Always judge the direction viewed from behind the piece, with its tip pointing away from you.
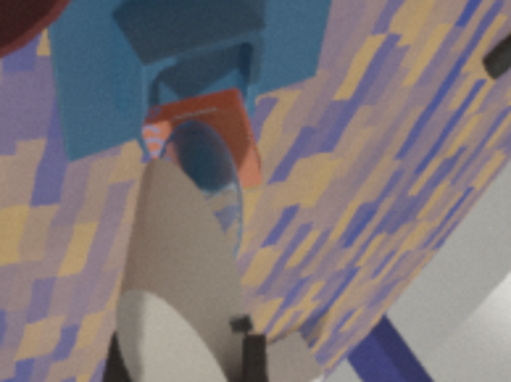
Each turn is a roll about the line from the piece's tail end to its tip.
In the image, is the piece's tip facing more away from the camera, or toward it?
away
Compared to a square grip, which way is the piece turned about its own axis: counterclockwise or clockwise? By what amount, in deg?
counterclockwise, 15 degrees
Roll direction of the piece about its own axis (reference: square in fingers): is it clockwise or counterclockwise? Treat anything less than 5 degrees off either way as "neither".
counterclockwise
